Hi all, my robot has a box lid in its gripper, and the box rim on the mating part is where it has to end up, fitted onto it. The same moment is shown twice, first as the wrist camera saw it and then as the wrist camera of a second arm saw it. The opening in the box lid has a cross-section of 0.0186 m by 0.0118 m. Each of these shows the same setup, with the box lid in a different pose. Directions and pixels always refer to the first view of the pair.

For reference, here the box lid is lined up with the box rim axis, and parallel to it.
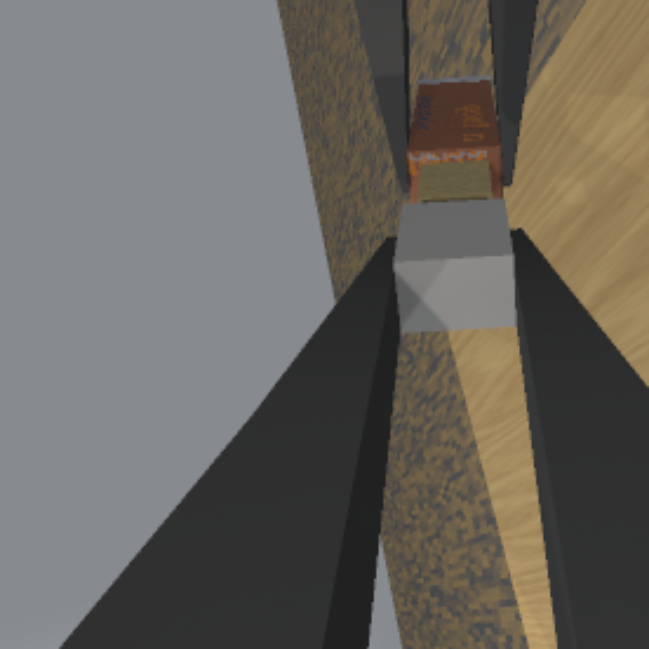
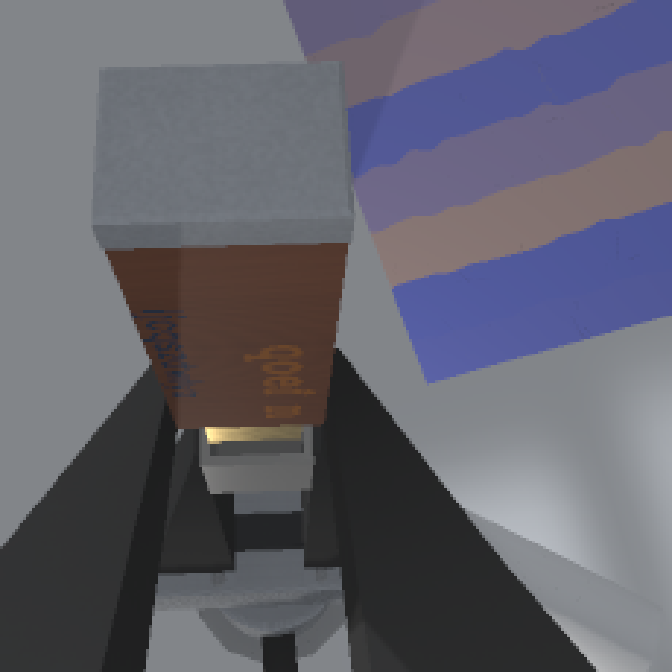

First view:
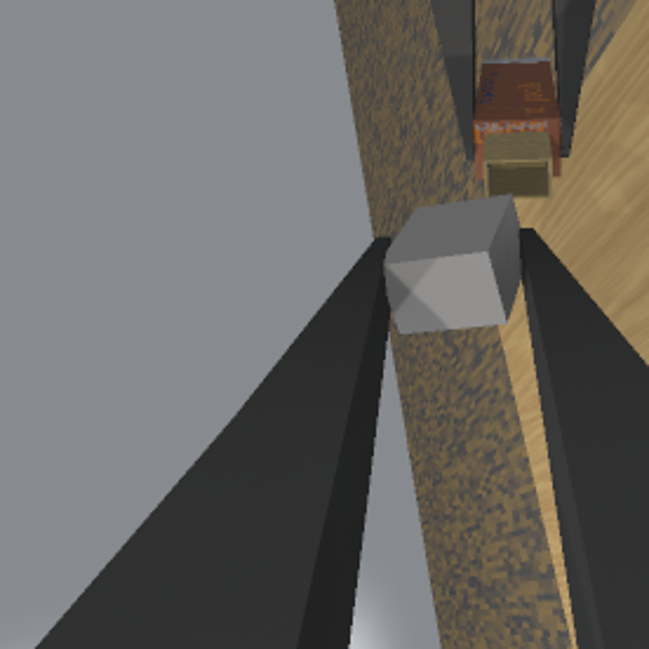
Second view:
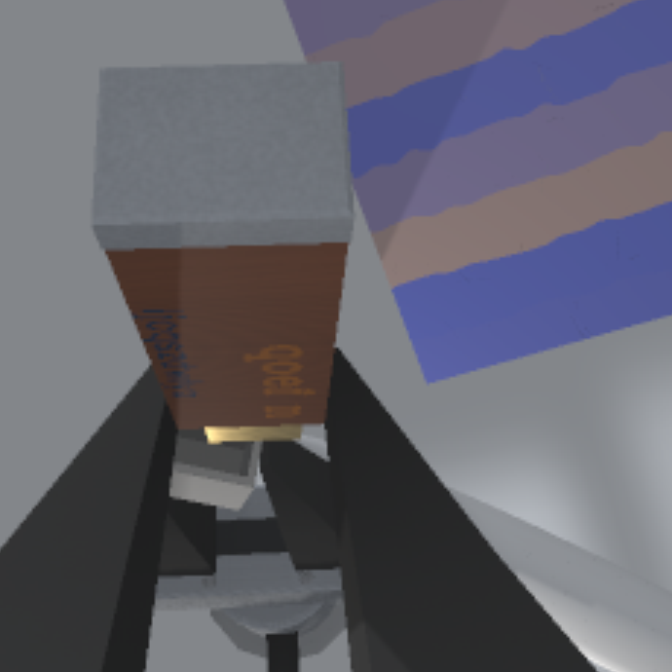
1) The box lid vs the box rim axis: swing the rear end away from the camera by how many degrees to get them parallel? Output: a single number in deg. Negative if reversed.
-1
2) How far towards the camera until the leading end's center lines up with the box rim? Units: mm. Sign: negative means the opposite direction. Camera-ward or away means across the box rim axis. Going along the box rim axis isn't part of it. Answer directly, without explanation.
2.4
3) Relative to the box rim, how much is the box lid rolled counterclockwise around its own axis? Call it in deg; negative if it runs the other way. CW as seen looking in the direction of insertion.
11
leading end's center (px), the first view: (472, 232)
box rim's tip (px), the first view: (518, 179)
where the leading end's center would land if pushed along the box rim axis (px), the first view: (477, 186)
